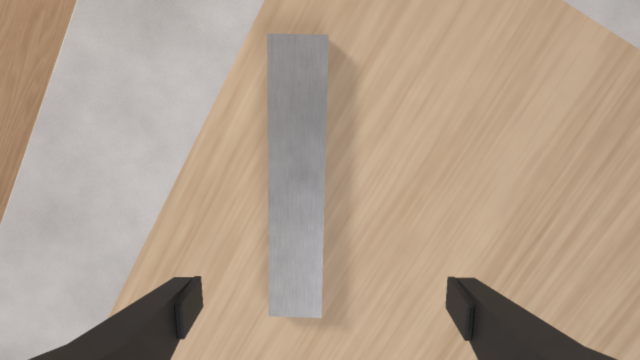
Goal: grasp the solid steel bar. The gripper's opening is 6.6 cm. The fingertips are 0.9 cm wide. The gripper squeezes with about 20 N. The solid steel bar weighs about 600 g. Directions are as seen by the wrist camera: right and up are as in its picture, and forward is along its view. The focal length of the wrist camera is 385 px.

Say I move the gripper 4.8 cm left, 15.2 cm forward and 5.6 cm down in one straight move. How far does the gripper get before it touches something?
About 14.8 cm

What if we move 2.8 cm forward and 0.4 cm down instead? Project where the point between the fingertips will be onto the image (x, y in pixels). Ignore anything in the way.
(323, 279)

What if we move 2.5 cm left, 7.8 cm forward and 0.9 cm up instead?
(270, 225)
